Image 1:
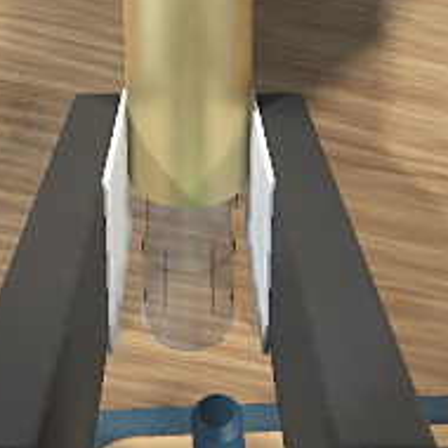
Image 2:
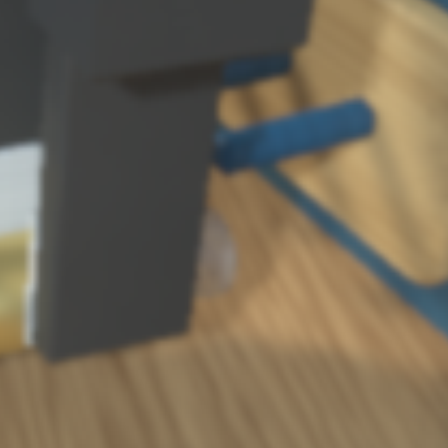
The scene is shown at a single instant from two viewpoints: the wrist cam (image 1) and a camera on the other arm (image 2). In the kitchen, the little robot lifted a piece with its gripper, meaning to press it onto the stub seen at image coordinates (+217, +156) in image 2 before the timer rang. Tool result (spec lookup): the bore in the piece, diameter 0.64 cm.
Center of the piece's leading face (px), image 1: (188, 313)
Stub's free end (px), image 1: (216, 410)
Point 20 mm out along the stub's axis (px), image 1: (207, 249)
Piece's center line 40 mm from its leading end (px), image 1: (188, 28)
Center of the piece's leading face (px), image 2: (215, 250)
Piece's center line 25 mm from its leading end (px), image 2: (46, 284)
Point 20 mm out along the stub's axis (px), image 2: (83, 191)
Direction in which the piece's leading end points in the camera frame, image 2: [0.92, -0.20, 0.34]
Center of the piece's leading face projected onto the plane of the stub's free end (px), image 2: (221, 248)
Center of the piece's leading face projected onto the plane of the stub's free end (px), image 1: (189, 320)

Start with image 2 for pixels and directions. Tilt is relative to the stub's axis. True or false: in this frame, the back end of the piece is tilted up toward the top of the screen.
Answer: True

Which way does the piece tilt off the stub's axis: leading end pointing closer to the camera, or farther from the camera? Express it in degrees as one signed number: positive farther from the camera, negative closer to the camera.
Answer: -1

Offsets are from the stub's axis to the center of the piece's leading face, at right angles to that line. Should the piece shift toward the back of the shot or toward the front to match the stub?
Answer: Toward the front

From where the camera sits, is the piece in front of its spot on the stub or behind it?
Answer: behind
